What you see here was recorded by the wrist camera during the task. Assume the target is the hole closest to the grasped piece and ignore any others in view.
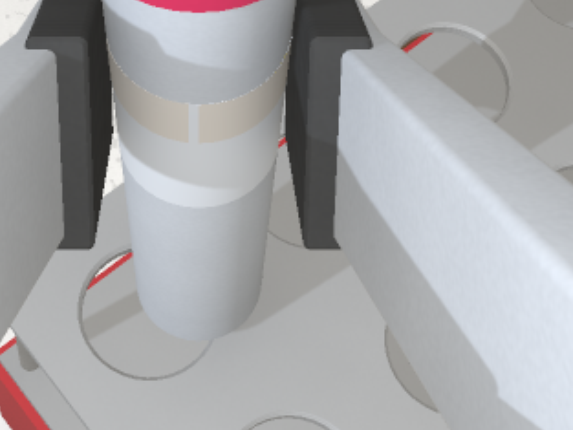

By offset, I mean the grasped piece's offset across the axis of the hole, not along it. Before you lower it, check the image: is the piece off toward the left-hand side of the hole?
No

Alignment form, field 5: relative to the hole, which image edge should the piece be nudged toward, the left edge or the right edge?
Left edge

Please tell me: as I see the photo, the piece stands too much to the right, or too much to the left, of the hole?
Too much to the right

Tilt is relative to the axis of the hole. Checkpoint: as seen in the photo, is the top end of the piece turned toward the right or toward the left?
left

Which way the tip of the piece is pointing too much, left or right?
It points too much to the right.

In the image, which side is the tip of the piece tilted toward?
Right

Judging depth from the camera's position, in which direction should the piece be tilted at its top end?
Toward the camera's position

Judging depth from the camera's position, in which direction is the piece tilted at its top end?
Away from the camera's position

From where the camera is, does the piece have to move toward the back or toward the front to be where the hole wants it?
front

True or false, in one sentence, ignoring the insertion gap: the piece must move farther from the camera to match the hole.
False, it must not move farther from the camera.

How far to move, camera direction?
6 mm toward the camera.
